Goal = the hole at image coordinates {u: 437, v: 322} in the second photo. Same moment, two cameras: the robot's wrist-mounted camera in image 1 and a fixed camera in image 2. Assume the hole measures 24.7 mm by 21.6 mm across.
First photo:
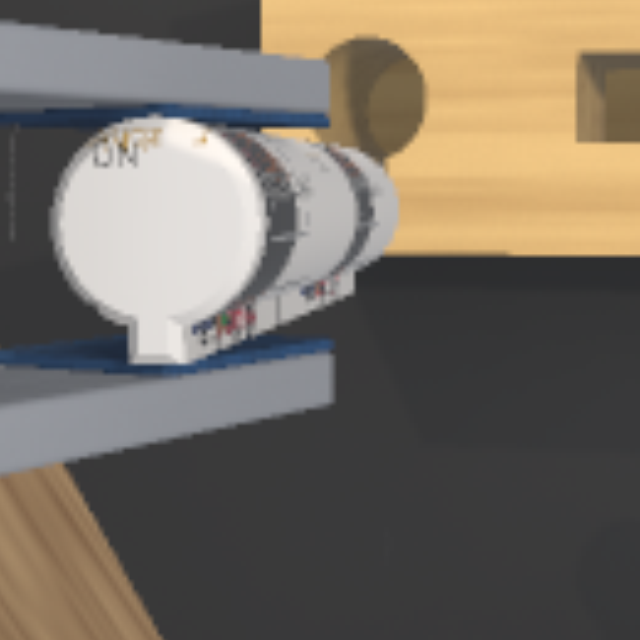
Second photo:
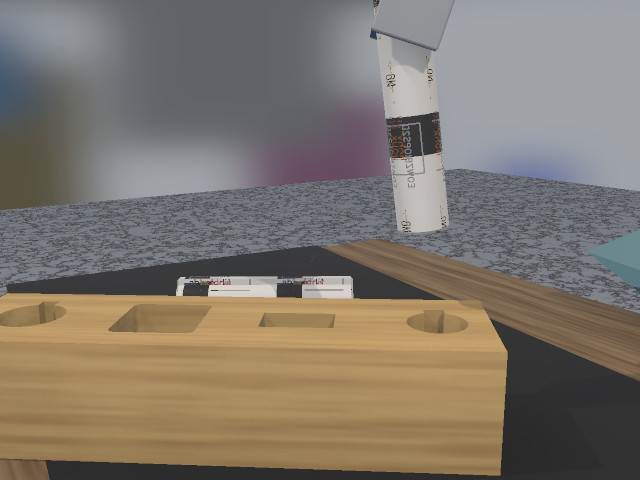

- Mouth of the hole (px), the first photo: (365, 99)
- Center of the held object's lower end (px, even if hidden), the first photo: (338, 209)
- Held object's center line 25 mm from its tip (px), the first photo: (307, 212)
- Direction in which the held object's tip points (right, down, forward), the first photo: [0.12, 0.00, 0.99]
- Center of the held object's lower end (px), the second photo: (423, 229)
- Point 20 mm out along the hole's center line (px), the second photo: (439, 268)
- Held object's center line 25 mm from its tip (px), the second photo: (416, 162)
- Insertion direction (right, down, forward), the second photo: [0.01, 0.98, 0.22]
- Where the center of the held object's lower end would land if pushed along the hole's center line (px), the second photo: (421, 306)
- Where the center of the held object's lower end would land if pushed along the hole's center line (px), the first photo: (388, 207)

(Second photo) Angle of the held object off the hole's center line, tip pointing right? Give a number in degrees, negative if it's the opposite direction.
7.1

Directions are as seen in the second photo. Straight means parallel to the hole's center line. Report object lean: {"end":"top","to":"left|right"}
{"end":"top","to":"left"}

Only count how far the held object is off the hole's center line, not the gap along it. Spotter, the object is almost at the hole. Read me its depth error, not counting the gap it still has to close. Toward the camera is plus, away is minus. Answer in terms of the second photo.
-17.9 mm

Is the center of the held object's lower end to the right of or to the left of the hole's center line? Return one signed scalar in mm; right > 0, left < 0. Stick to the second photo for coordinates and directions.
-6.0

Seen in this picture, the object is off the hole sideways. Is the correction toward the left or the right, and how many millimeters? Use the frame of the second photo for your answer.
Toward the right, 6.0 mm

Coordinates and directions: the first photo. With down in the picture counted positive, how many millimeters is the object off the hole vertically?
18.0 mm

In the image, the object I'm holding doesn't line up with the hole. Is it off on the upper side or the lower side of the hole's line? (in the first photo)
lower
